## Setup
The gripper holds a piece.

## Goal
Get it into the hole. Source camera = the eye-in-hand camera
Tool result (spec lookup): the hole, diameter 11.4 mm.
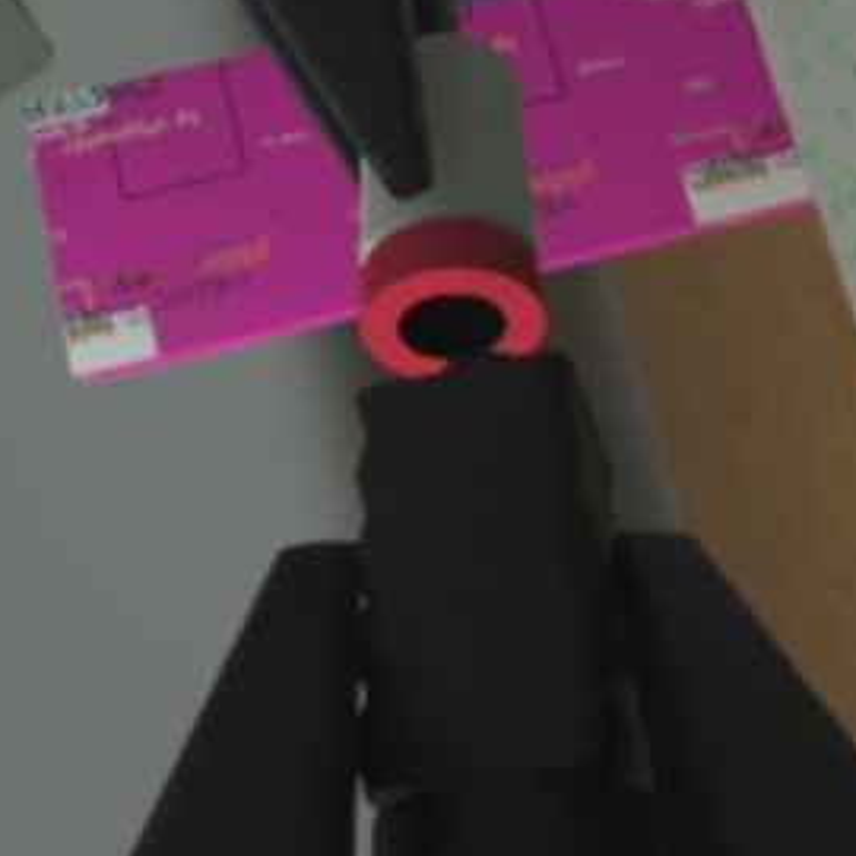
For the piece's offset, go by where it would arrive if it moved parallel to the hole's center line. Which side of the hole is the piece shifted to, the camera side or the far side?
The camera side, 10.4 mm.

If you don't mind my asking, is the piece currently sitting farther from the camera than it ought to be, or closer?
closer

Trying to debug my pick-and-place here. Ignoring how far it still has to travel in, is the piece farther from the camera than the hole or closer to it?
Closer

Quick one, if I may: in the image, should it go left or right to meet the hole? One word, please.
left

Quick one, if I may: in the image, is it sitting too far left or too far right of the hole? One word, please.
right

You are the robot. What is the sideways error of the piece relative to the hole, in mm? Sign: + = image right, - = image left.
+3.1 mm
